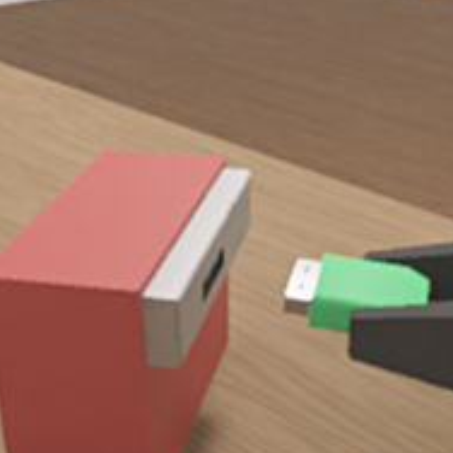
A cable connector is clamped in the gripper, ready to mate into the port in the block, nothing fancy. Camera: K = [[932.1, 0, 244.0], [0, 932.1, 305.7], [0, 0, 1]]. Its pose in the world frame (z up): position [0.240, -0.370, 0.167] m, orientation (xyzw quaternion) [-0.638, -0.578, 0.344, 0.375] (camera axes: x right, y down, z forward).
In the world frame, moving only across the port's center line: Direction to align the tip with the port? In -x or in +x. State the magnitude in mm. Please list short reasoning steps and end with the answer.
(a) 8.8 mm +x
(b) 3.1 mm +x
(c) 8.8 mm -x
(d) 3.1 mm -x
Move down in the image ≈ -1.0 mm, along [0.44, -0.14, -0.89]
Move away from the camera ≈ -11.0 mm, along [-0.84, 0.26, -0.47]
x: -1.0 × 0.44 + -11.0 × -0.84 = 8.8 mm
=> a
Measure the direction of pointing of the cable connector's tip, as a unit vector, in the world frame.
[-0.29, -0.95, 0.09]
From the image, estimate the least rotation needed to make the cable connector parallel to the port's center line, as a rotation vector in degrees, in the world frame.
[5, -2, 0]
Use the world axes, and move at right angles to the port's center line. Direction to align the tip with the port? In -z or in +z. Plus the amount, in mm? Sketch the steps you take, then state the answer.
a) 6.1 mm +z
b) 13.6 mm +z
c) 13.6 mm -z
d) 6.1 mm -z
Move down in the image ≈ -1.0 mm, along [0.44, -0.14, -0.89]
Move away from the camera ≈ -11.0 mm, along [-0.84, 0.26, -0.47]
z: -1.0 × -0.89 + -11.0 × -0.47 = 6.1 mm
=> a
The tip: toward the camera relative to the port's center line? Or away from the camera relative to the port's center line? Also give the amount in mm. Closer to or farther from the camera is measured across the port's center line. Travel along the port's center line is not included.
Can't tell exactly from this view: somewhere between 1.0 mm away and 14.0 mm away. A closer look or another angle would help.
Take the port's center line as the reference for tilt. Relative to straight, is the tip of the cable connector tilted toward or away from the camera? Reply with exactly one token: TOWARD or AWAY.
TOWARD
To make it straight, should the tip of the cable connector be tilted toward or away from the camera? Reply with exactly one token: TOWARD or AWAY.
AWAY
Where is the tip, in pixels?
[290, 284]
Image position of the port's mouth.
[213, 274]
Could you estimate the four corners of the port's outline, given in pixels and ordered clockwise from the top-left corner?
[223, 245], [223, 264], [202, 305], [202, 284]
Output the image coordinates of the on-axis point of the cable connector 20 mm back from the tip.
[362, 297]
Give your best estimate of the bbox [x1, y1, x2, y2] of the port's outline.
[202, 245, 223, 305]
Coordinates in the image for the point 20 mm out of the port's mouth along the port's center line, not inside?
[286, 280]
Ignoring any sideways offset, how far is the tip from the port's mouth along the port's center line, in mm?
19.7 mm
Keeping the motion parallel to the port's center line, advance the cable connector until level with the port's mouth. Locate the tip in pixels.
[221, 278]
